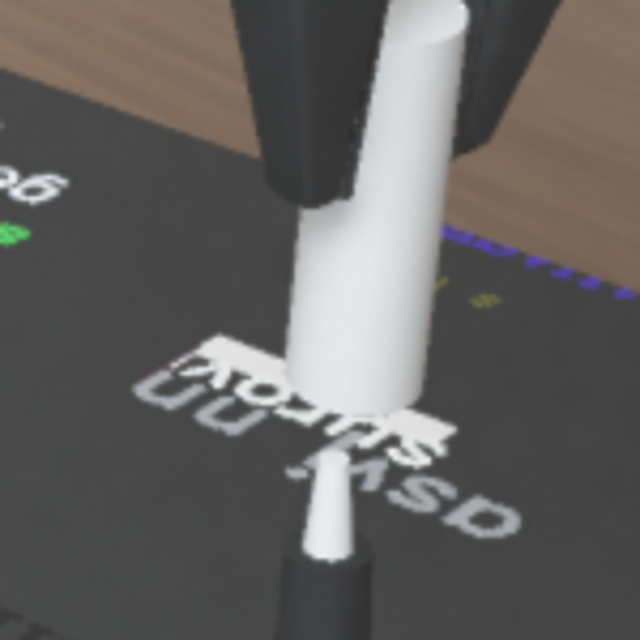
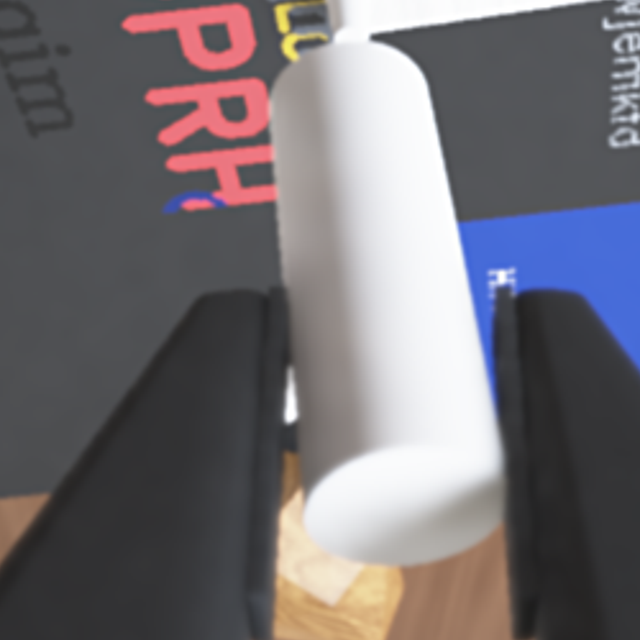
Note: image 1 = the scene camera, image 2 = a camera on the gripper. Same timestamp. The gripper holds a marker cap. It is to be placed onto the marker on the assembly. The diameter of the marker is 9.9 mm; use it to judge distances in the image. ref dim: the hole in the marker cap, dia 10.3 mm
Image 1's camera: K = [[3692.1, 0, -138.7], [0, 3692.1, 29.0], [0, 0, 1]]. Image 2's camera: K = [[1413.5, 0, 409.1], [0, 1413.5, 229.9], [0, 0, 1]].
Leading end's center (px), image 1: (353, 380)
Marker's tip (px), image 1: (334, 458)
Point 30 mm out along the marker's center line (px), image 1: (352, 181)
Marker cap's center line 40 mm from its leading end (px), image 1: (393, 17)
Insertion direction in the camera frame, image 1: [-0.01, 0.92, 0.39]
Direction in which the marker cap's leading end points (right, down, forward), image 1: [-0.03, 0.88, 0.48]
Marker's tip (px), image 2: (351, 40)
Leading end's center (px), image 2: (348, 102)
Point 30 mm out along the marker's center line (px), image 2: (372, 310)
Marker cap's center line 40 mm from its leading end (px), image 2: (406, 499)
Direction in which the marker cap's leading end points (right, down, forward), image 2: [-0.13, -0.71, 0.70]
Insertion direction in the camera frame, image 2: [-0.08, -0.76, 0.64]
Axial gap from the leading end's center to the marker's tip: 8.9 mm
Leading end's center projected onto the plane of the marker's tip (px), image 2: (342, 31)
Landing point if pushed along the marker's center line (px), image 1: (347, 459)
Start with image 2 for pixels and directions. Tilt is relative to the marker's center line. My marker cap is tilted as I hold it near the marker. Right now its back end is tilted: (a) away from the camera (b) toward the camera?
b
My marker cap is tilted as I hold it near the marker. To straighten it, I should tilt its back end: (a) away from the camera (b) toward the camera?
a
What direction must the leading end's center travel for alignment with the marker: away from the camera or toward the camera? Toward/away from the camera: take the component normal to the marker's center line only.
Away
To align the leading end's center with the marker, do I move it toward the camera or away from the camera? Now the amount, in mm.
Away, 1.2 mm
